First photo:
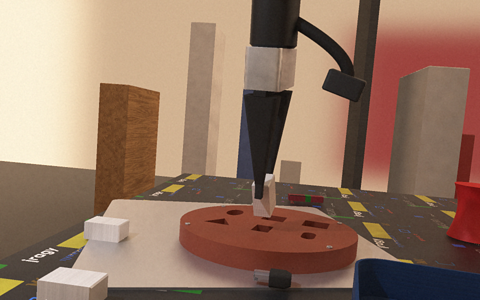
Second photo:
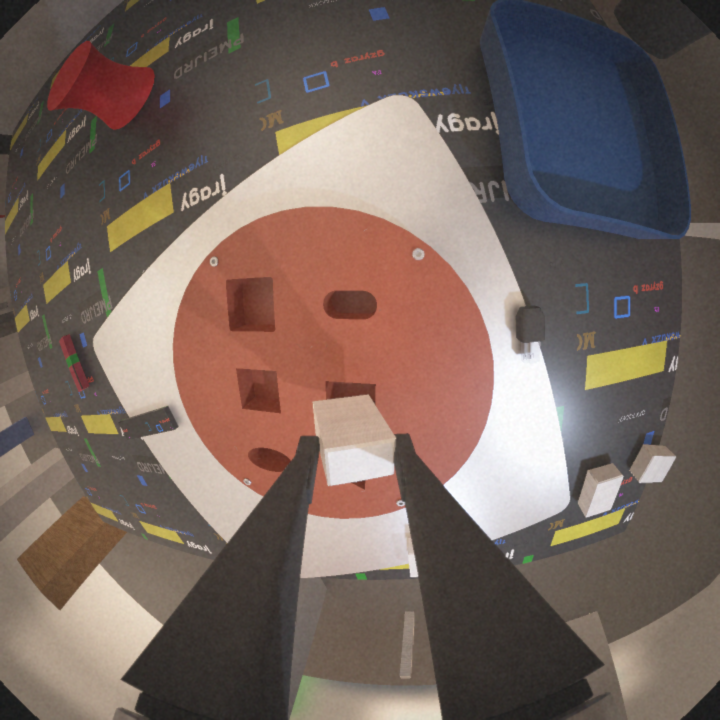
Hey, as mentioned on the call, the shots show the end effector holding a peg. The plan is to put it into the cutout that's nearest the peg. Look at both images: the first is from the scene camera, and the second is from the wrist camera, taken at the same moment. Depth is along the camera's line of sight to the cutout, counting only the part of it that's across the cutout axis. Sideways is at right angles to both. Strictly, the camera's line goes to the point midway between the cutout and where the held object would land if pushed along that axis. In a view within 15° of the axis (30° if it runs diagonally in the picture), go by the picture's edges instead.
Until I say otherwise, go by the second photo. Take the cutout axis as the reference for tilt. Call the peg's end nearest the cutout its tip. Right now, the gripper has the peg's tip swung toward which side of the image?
Left

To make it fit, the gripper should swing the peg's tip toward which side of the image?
Right

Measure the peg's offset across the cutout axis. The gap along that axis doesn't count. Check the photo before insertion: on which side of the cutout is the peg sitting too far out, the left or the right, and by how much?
The left, 1 mm
